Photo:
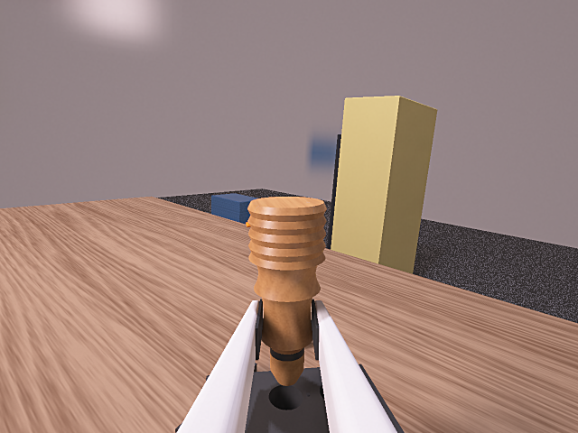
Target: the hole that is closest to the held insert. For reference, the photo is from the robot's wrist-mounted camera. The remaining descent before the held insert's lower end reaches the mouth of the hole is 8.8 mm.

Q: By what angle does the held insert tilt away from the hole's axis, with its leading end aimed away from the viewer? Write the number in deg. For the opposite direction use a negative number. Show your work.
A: If it were straight, the held insert would be seen about 52° from end-on
It's seen about 53° from end-on
Its back end leans 53 - 52 = 1° away from the viewer, so its leading end points toward the viewer
=> -1
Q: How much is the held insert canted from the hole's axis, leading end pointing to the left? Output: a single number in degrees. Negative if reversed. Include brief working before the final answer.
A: Leading end at (287, 378)
50 mm back along its center line: (287, 279)
If it were straight, that would be at (294, 280)
The difference has a component of 7.0 px to the left
At about 2.26 px/mm, that's 7.0 / 2.26 = 3.1 mm
Its back end leans asin(3.1 / 50) = 4° that way, so its leading end points to the right
=> -4
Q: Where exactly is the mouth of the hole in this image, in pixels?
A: (285, 396)
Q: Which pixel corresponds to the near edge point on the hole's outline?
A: (284, 410)
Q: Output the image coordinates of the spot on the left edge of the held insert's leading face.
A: (276, 378)
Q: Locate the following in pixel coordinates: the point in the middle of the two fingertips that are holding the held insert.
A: (287, 313)
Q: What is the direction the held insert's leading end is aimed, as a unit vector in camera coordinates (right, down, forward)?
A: [0.00, 0.98, 0.20]
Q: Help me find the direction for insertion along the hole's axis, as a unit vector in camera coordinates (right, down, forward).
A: [-0.06, 0.97, 0.21]
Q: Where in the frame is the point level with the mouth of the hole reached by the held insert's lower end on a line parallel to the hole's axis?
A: (286, 394)
